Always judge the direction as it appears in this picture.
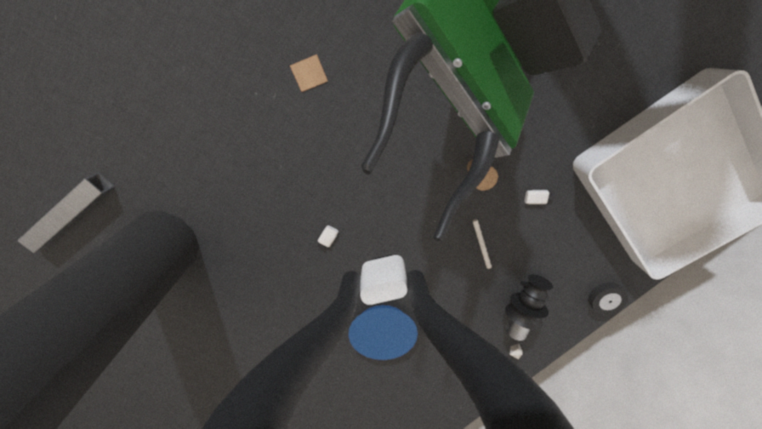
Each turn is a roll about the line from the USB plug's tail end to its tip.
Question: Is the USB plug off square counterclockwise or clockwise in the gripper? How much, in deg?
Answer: 13° counterclockwise

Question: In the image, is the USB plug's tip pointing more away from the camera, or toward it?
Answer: Away
